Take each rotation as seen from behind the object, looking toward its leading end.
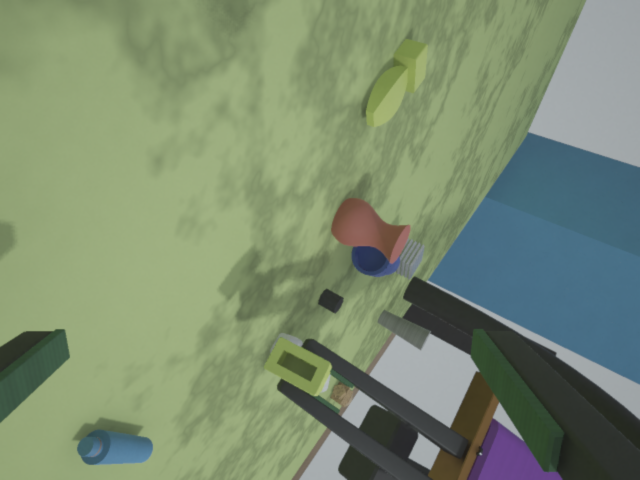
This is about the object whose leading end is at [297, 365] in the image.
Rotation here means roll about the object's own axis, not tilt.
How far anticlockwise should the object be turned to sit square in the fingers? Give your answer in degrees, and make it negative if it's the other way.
4.8

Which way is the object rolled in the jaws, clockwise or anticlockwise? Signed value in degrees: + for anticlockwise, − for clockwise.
-4.8
